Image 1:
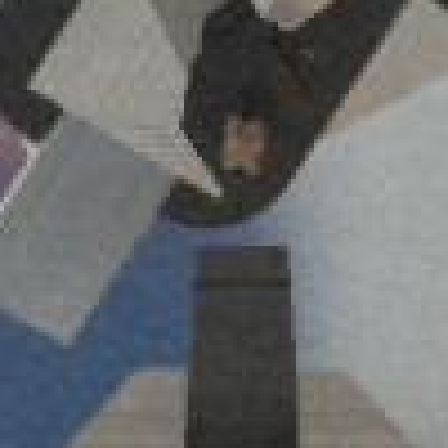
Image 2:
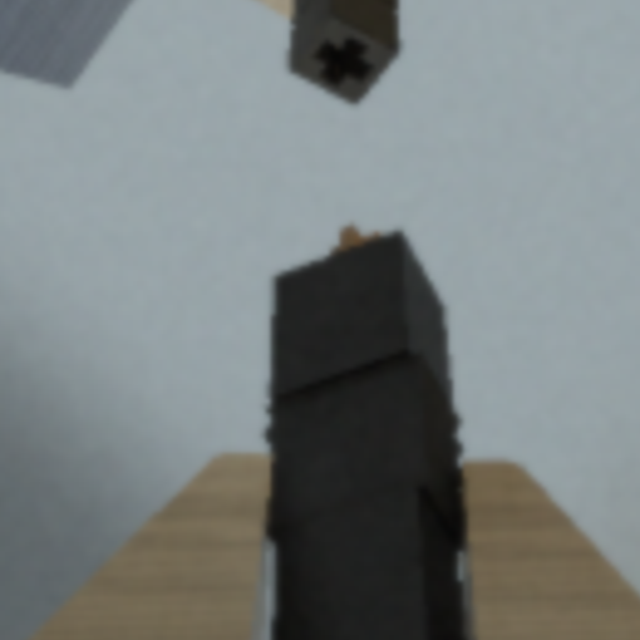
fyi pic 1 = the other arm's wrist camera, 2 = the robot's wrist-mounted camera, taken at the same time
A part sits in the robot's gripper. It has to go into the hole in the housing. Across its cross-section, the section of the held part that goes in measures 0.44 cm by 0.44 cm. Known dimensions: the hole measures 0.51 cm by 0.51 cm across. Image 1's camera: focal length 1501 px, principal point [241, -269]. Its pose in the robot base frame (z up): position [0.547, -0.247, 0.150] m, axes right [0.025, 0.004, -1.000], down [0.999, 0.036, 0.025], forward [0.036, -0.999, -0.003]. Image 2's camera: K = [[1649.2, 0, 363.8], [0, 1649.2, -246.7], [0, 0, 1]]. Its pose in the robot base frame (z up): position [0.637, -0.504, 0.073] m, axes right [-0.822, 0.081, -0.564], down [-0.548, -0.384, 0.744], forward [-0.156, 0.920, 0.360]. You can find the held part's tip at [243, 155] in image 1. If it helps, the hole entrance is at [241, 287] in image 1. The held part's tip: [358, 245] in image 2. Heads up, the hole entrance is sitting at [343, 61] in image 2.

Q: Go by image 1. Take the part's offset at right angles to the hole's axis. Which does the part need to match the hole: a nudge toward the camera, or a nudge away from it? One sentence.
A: It needs a nudge away from the camera.
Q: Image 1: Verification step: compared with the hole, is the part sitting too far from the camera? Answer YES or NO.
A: NO
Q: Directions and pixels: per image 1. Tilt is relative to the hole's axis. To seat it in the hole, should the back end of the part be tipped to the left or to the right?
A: left
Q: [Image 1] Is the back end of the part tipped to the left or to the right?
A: right
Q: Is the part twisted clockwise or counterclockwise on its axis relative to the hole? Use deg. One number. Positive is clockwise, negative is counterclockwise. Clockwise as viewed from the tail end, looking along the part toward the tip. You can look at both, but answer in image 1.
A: 33
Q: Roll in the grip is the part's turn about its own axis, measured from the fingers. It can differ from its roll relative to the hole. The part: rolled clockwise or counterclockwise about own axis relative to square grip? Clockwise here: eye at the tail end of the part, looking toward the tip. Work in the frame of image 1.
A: Counterclockwise
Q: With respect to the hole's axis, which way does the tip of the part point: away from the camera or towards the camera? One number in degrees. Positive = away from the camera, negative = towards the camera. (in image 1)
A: 1
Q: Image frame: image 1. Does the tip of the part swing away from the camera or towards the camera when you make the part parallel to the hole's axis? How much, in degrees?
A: Towards, 1°
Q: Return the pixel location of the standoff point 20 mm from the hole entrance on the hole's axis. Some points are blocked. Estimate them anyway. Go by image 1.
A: [241, 187]
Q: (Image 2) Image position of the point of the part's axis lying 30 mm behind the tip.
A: [368, 566]
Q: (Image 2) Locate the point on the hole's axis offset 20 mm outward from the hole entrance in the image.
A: [339, 206]
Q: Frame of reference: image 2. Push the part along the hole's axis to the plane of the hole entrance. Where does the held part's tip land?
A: [360, 69]
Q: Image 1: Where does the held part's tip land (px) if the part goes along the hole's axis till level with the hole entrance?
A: [243, 268]
